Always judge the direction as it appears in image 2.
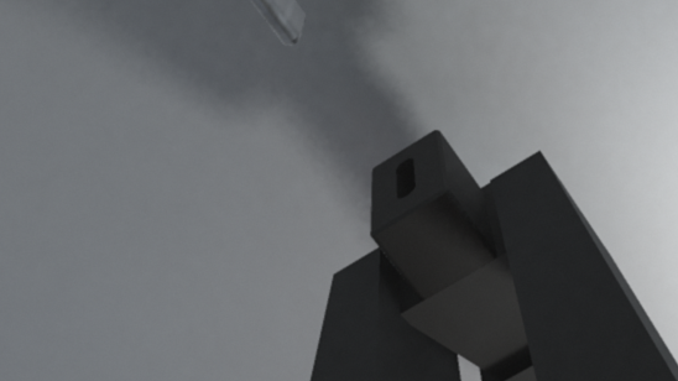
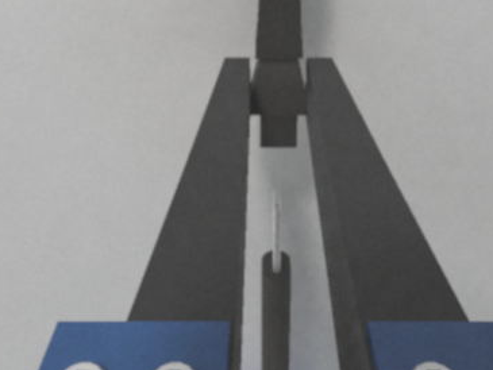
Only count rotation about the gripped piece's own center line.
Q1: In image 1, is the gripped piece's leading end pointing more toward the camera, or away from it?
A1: toward
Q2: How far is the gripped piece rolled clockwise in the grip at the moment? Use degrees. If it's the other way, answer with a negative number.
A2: 0
